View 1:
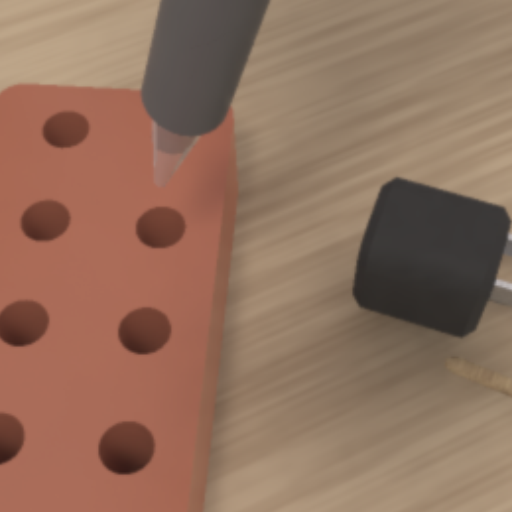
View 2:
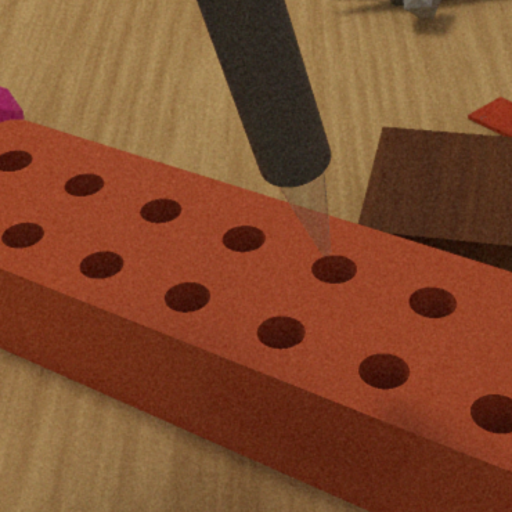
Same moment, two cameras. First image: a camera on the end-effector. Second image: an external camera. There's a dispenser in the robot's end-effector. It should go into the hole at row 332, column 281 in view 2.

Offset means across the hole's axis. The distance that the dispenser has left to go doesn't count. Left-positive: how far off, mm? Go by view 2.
-10.0 mm
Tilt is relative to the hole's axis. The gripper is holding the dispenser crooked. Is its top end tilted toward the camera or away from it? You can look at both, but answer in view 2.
toward
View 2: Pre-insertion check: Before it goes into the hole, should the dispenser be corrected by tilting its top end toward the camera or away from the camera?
Its top end should be tilted 11° away from the camera.
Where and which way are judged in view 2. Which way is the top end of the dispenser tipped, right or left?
It's tipped left.
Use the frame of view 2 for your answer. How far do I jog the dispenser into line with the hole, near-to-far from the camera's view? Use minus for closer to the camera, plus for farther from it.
+11.6 mm
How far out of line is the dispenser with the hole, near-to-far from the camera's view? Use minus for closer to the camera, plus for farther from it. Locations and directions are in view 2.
-11.6 mm
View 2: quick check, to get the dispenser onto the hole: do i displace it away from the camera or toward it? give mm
away from the camera, 11.6 mm
